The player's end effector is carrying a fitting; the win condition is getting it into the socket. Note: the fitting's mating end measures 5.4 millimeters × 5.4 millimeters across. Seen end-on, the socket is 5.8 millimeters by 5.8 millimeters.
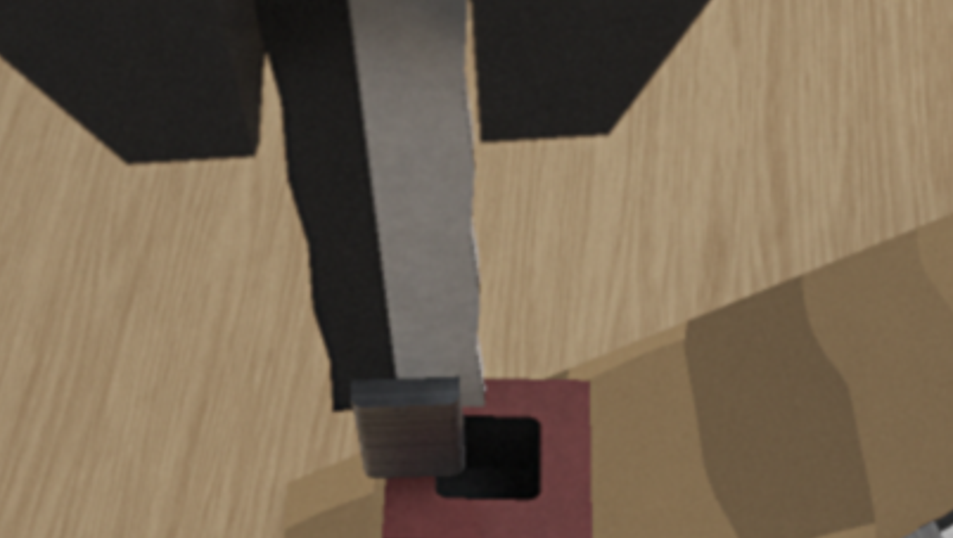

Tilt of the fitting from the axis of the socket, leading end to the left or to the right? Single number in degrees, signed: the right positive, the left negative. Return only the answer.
+2
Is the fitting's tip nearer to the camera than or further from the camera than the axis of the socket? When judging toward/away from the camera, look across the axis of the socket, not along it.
Further
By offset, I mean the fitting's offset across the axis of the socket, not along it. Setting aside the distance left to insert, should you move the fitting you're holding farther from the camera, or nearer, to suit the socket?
Nearer
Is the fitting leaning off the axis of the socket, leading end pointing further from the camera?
Yes
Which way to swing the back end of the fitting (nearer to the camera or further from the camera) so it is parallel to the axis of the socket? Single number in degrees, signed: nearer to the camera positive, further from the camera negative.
-9
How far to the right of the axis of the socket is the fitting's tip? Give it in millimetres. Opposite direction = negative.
-4
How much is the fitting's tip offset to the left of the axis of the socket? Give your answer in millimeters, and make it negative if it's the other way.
+4
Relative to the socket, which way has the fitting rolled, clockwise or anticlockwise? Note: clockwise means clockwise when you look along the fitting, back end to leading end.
Anticlockwise
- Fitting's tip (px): x=413, y=434
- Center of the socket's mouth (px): x=488, y=456
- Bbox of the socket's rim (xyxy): [433, 414, 542, 501]
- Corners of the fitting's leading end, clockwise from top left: x=363, y=393, x=462, y=389, x=465, y=477, x=363, y=481
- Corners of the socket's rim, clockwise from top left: x=437, y=414, x=542, y=416, x=541, y=501, x=433, y=498
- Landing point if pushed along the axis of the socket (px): x=413, y=444
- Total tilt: 9°
